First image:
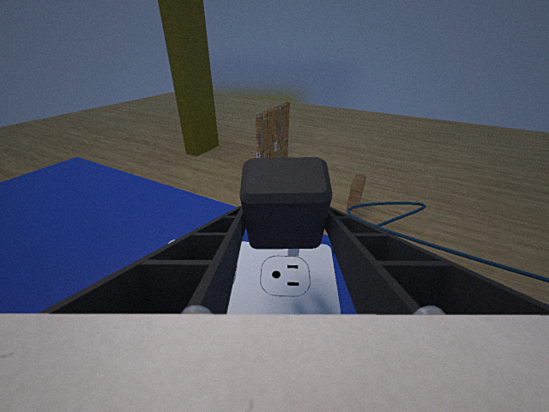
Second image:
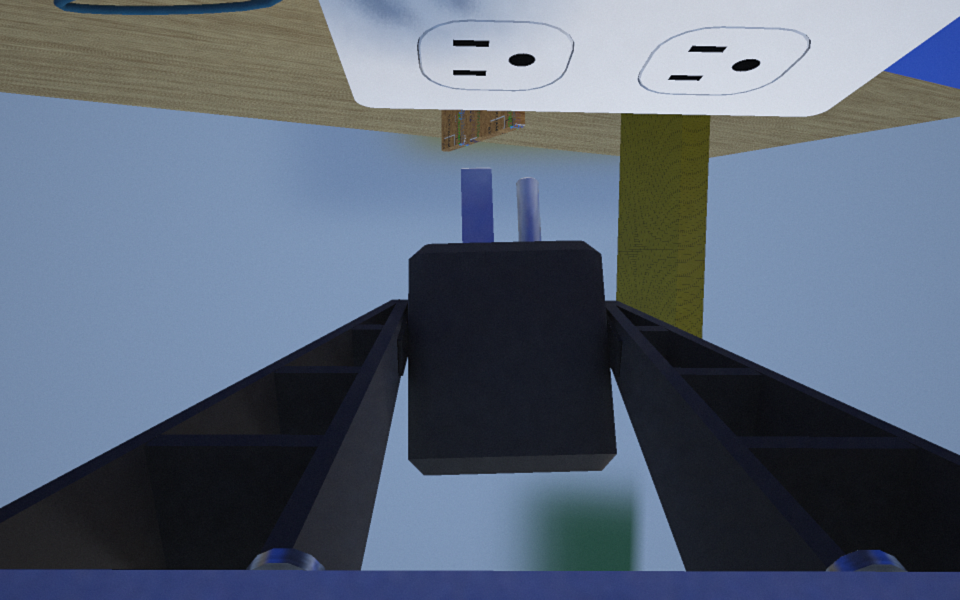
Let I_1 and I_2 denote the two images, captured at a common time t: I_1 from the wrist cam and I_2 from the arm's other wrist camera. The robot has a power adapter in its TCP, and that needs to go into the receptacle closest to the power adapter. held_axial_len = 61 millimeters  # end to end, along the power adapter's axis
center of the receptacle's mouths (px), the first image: [285, 274]
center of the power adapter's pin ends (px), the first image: [284, 245]
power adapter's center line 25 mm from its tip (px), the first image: [284, 222]
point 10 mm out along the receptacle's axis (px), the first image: [285, 266]
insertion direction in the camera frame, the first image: [-0.01, 0.72, 0.70]
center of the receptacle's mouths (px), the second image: [494, 59]
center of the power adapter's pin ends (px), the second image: [499, 181]
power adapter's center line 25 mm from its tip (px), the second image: [504, 293]
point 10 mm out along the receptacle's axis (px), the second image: [494, 104]
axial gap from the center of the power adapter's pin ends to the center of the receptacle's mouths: 25 mm
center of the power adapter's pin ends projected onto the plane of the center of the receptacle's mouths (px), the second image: [500, 69]
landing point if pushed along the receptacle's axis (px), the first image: [282, 268]

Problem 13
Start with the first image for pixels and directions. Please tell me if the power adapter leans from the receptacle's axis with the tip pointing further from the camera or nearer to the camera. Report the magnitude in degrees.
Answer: further, 8 degrees

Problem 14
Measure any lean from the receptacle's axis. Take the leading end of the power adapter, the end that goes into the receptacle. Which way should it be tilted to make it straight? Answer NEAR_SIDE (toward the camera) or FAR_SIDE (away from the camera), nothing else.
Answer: NEAR_SIDE

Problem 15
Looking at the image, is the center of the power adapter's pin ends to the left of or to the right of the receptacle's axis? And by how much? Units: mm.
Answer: left, 2 mm

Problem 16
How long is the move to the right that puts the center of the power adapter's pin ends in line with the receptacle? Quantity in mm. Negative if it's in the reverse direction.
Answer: 2

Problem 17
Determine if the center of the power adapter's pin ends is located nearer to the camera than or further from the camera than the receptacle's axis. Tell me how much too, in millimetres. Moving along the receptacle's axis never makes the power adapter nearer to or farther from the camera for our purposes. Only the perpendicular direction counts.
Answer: further, 4 mm

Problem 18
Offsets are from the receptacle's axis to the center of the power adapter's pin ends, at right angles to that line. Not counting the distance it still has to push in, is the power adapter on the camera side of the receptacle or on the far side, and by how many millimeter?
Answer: On the far side, 4 mm.

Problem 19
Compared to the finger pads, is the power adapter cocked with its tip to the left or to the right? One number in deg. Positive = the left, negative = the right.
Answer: -2

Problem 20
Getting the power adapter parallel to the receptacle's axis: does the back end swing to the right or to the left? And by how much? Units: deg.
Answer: right, 1 degree

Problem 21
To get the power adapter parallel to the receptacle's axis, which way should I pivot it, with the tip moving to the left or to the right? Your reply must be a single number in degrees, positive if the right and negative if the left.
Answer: -1

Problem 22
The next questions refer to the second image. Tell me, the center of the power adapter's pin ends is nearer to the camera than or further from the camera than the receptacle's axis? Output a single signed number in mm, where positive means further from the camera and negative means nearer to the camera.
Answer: 5

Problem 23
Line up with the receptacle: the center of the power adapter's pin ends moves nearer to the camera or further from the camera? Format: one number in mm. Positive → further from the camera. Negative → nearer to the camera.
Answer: -5

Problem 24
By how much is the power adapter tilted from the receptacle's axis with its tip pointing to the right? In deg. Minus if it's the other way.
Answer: -2

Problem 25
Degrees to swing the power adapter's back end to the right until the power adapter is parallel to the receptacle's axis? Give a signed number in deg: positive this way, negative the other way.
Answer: -2
